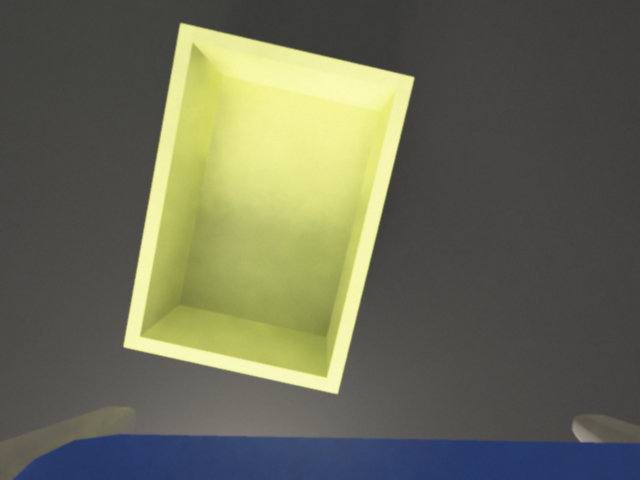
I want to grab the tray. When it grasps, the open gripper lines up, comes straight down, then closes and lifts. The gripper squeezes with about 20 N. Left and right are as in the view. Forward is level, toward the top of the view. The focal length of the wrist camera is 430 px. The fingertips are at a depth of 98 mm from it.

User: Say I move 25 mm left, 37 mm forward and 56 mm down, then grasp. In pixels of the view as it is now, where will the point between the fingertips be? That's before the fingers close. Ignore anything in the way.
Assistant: (272, 233)

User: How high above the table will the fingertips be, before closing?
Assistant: 14 mm

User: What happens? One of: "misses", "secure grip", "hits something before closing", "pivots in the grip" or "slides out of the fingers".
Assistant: secure grip
